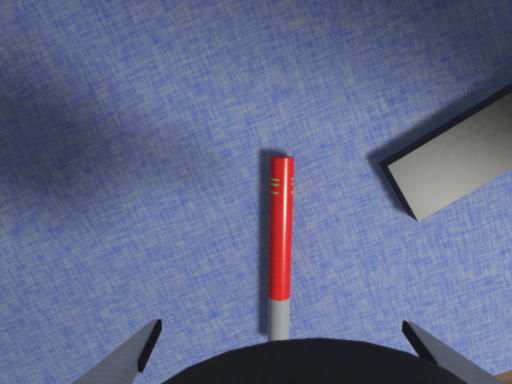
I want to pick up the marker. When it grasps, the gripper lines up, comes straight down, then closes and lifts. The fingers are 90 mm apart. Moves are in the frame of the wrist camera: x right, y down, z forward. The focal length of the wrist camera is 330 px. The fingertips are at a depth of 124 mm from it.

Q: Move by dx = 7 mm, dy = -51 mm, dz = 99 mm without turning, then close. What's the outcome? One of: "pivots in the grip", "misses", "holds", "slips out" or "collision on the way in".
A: holds
